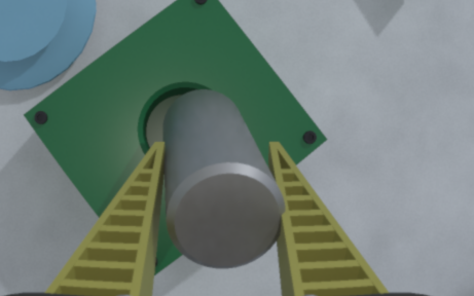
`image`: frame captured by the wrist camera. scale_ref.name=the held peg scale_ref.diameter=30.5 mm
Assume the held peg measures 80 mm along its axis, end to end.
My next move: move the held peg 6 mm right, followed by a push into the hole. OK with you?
Not yet. That move goes the wrong way. Swing the held peg's back end 19.1° toward the top of the picture, pivoting on its leading end. Move the held peg 6 mm left. Then push it straight in.
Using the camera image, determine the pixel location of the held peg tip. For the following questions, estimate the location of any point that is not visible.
(202, 126)
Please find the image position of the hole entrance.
(185, 129)
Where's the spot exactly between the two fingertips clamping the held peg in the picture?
(216, 151)
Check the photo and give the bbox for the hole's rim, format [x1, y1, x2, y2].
[142, 86, 228, 172]
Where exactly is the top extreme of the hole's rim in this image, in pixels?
(185, 86)
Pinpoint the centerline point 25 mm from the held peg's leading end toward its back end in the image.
(208, 148)
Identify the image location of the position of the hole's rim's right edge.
(228, 129)
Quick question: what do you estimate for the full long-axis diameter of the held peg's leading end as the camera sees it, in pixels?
69
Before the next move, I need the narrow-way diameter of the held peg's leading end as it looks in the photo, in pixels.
65
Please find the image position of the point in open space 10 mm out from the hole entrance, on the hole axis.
(186, 128)
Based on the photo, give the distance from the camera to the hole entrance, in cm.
22.2 cm
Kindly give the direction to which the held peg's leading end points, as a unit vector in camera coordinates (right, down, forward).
[-0.10, -0.17, 0.98]
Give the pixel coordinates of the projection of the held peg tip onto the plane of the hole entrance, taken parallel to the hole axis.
(201, 127)
